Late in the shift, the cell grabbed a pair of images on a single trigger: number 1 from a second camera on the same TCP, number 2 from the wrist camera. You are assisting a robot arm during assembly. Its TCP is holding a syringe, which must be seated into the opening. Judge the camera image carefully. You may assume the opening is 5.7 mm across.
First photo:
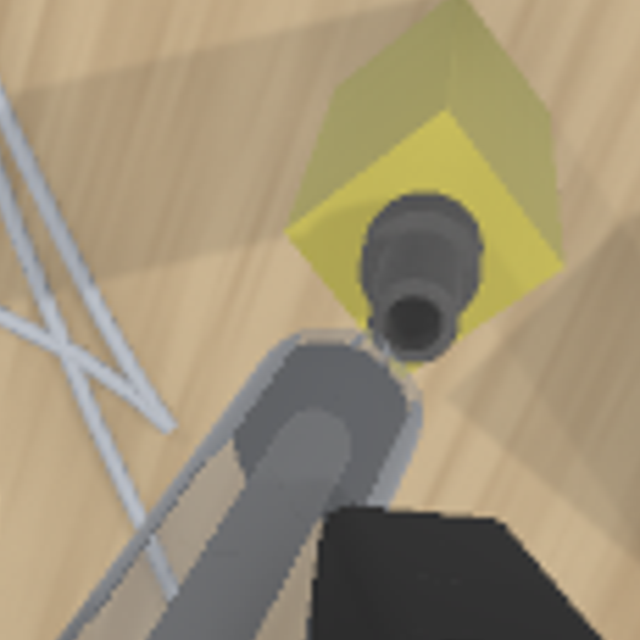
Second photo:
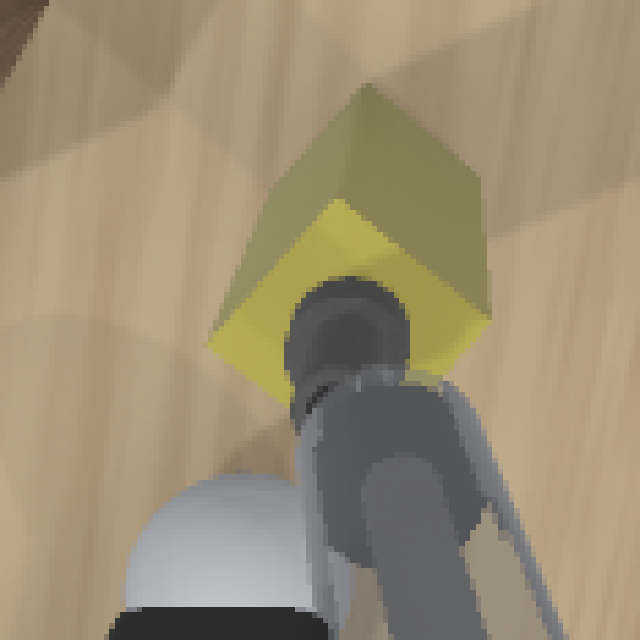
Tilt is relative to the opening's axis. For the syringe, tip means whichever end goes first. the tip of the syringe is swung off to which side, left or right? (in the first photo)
right
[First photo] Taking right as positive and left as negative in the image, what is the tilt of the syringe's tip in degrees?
7°
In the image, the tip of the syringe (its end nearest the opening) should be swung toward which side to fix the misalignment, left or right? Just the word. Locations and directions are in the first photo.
left
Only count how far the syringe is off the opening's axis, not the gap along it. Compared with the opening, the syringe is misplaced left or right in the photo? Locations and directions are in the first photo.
Left
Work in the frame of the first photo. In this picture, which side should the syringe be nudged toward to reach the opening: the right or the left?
It should be nudged toward the right.
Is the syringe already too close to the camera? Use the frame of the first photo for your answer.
No
